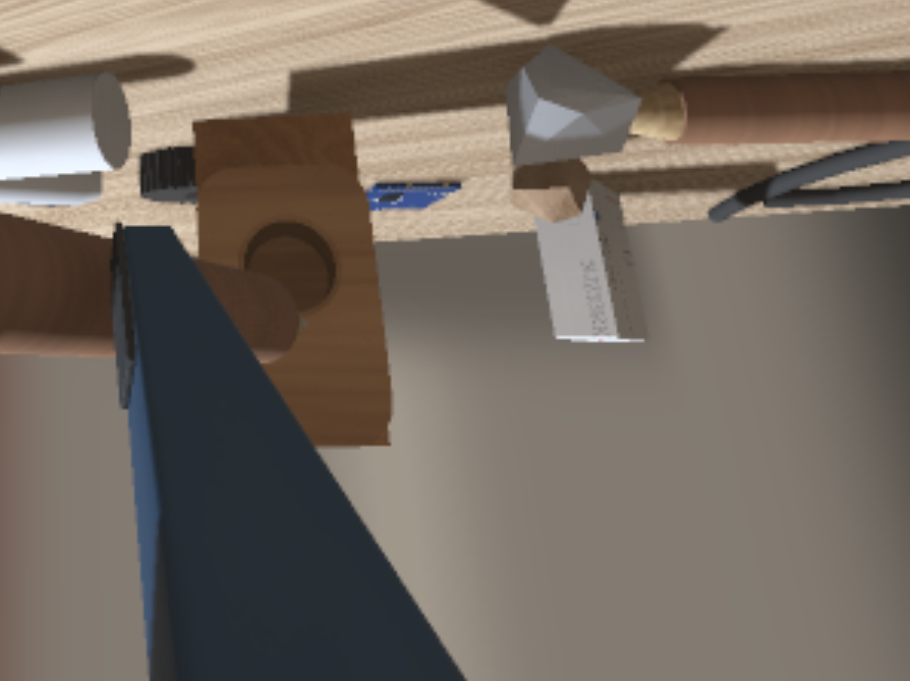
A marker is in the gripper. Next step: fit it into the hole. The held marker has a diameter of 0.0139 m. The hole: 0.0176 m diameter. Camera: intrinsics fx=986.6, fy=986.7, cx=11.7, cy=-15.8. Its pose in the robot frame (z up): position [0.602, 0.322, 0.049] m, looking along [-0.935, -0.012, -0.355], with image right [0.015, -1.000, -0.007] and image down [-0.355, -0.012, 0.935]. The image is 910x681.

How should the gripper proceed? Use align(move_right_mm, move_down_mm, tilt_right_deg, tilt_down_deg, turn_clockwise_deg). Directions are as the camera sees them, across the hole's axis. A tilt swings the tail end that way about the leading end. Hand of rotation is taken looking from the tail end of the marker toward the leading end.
align(-1.1, -11.4, 19, 1, 0)
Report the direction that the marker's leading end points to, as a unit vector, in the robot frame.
[-0.83, -0.56, 0.01]
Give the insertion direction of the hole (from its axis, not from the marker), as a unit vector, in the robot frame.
[-0.97, -0.26, 0.00]
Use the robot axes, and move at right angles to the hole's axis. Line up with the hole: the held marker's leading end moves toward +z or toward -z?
-z
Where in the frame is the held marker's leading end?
[302, 324]
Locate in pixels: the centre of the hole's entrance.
[289, 265]
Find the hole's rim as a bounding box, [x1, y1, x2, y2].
[244, 220, 336, 311]
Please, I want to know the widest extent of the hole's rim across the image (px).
95
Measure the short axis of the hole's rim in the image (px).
88
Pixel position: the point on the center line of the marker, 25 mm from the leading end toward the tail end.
[253, 317]
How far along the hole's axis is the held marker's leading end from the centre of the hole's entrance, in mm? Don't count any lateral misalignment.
Can't tell exactly from nearly end-on: probably 0 to 18 mm. A side view would help.
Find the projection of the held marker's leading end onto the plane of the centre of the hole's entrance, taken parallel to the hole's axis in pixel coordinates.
[301, 326]
